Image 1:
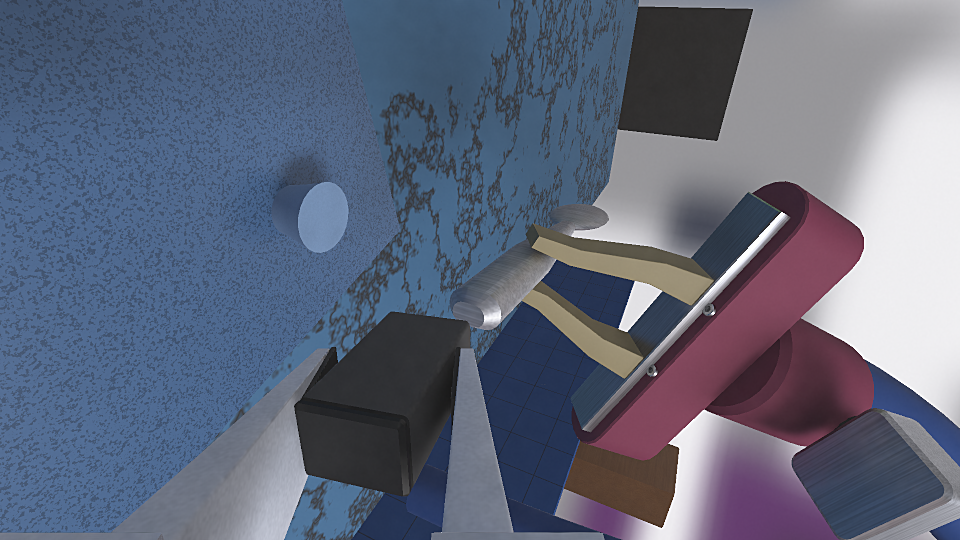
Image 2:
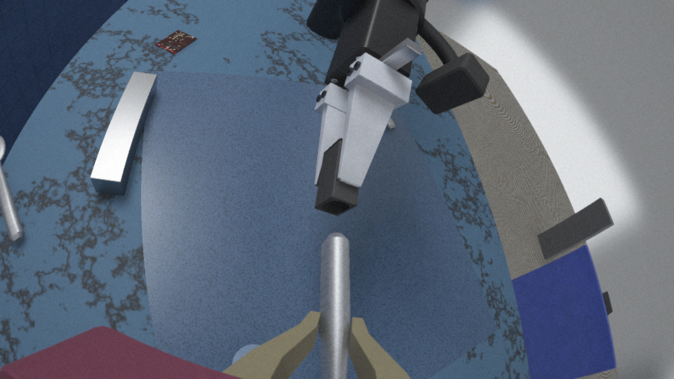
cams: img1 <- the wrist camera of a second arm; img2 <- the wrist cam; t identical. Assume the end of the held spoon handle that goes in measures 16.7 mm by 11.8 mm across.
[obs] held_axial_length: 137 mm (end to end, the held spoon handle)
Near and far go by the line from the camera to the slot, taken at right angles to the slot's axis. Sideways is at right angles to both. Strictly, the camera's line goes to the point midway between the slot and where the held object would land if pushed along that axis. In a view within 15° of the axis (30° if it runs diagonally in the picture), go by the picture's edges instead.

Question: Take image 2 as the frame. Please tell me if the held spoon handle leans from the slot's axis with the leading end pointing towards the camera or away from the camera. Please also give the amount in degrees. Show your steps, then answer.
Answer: If it were straight, the held spoon handle would be seen about 72° from end-on
It's seen about 63° from end-on
Its tail end leans 72 - 63 = 9° towards the camera, so its leading end points away from the camera
Answer: 9 degrees away

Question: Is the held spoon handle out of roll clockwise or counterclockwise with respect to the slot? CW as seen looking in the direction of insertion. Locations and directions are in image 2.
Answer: Counterclockwise

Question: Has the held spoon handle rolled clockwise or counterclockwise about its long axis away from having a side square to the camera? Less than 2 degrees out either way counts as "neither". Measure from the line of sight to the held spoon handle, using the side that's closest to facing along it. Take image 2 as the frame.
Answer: Clockwise

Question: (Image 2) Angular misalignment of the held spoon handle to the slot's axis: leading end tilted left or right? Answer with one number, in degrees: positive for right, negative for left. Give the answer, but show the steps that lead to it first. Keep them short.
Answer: Leading end at (335, 237)
50 mm back along its center line: (334, 335)
If it were straight, that would be at (322, 335)
The difference has a component of 11.5 px right
At about 2.2 px/mm, that's 11.5 / 2.2 = 5.2 mm
Its tail end leans asin(5.2 / 50) = 6° that way, so its leading end points left
Answer: -6

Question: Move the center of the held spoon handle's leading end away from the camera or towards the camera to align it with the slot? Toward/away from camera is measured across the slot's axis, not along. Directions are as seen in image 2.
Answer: Away

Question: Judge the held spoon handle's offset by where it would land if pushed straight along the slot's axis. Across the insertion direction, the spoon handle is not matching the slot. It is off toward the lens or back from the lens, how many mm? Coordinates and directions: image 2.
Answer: Toward the lens, 4.0 mm.

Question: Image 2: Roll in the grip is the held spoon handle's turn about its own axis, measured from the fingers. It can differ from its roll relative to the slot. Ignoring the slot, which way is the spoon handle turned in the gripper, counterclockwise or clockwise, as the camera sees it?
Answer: It's turned clockwise in the gripper.

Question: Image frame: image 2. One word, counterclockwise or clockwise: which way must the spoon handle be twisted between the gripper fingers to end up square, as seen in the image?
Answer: counterclockwise
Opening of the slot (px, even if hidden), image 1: (429, 344)
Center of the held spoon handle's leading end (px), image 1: (468, 314)
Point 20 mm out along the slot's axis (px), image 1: (455, 310)
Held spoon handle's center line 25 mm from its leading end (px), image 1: (504, 282)
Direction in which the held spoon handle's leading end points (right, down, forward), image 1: [-0.44, 0.33, -0.83]
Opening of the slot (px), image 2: (335, 207)
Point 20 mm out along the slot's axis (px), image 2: (330, 242)
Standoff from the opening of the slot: 18.1 mm
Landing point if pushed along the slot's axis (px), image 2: (339, 204)
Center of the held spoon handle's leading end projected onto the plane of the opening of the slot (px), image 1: (447, 346)
